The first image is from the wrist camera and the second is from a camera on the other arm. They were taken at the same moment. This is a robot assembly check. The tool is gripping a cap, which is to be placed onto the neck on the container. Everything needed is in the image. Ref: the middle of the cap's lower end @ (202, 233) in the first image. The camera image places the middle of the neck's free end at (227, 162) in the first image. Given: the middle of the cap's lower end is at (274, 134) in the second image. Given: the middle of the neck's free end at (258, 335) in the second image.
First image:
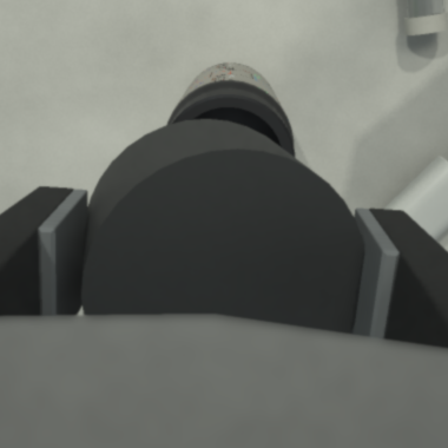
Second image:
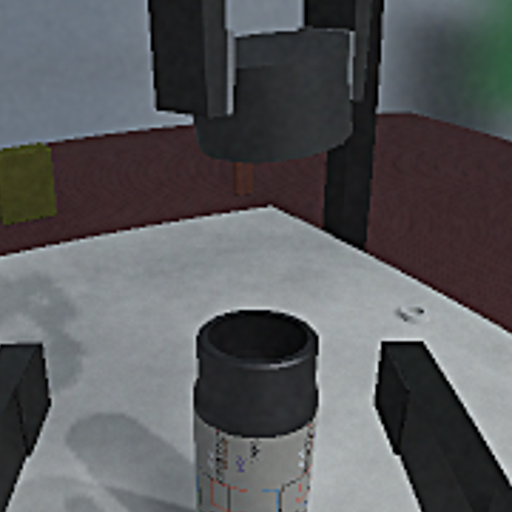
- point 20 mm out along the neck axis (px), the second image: (259, 277)
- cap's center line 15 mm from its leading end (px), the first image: (216, 264)
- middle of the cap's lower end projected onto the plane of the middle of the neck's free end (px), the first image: (212, 160)
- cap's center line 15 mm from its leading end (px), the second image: (268, 84)
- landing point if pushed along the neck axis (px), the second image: (268, 331)
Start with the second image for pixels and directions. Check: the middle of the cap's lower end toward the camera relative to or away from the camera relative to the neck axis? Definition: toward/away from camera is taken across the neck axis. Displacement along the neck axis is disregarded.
away
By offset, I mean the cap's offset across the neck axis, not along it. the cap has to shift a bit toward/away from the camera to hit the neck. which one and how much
toward, 3.0 mm
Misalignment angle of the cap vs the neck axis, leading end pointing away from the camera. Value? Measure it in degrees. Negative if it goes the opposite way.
9
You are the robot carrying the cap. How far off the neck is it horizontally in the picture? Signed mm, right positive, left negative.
+3.2 mm
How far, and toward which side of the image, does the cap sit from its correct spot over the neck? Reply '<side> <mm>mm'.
right 3.2mm
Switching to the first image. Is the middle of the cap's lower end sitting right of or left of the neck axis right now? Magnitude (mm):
4.3 mm left
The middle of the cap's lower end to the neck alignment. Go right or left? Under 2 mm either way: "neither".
right
